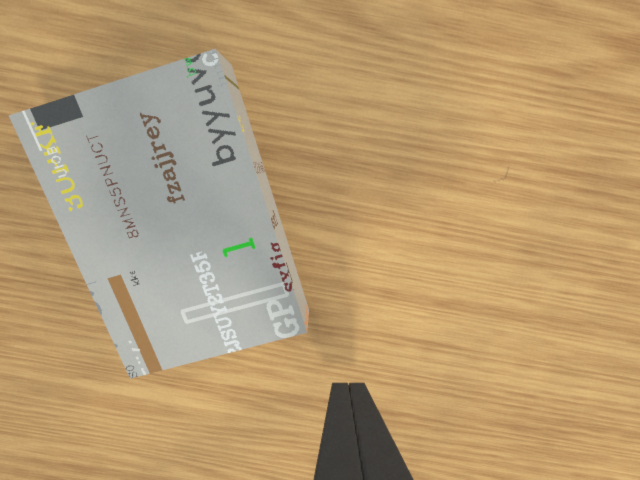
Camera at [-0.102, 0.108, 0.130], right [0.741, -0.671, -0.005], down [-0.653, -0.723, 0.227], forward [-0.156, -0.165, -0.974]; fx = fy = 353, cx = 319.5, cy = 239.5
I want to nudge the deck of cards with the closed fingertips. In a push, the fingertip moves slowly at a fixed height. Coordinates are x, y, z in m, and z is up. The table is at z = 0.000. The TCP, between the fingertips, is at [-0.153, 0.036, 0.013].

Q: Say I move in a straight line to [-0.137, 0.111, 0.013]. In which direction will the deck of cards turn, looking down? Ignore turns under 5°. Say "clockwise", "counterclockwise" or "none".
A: counterclockwise

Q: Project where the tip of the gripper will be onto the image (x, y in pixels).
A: [236, 222]

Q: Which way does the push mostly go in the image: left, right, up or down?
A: up

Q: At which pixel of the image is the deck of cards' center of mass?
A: [179, 226]
